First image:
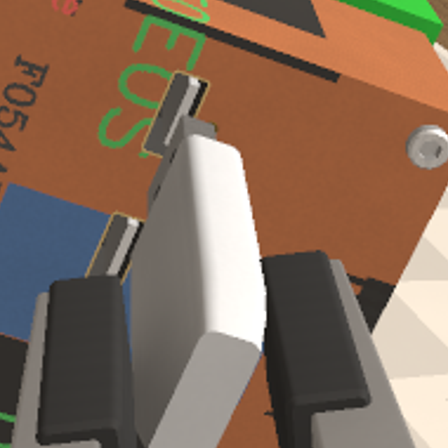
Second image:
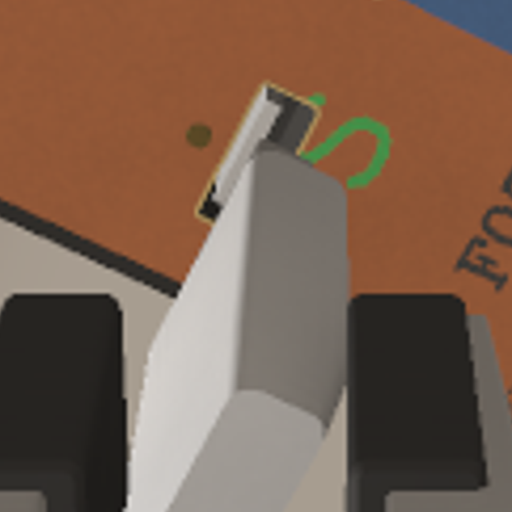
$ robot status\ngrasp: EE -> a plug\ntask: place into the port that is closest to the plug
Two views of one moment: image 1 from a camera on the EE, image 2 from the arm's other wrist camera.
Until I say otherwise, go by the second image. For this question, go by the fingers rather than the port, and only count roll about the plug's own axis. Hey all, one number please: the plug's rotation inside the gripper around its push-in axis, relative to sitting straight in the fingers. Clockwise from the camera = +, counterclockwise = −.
27°
